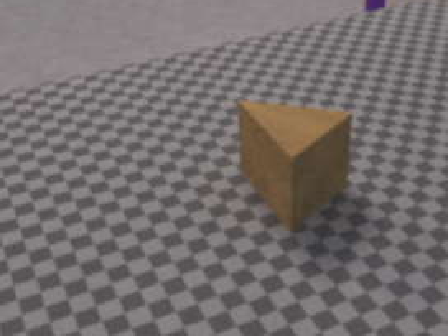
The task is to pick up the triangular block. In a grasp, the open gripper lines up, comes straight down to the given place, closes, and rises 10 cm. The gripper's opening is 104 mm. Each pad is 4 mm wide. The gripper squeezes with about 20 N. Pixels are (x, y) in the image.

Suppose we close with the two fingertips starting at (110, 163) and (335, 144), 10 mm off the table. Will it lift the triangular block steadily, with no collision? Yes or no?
No
